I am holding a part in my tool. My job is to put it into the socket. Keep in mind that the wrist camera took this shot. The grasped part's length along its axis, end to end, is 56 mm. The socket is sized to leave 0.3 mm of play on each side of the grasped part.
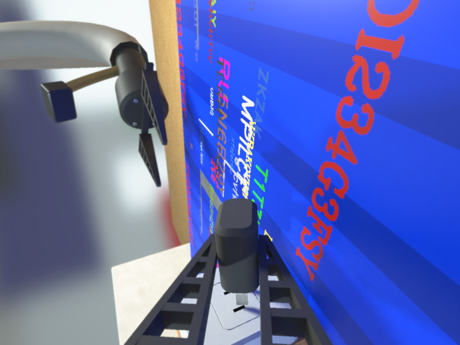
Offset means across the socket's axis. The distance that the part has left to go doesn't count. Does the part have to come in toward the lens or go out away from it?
in

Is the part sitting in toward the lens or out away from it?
out

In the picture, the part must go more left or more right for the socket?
More left

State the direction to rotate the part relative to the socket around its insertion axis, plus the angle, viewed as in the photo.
counterclockwise, 29.6°

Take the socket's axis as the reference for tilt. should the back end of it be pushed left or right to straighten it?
right

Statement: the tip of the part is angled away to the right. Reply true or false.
true

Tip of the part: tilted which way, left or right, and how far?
1.9° to the right
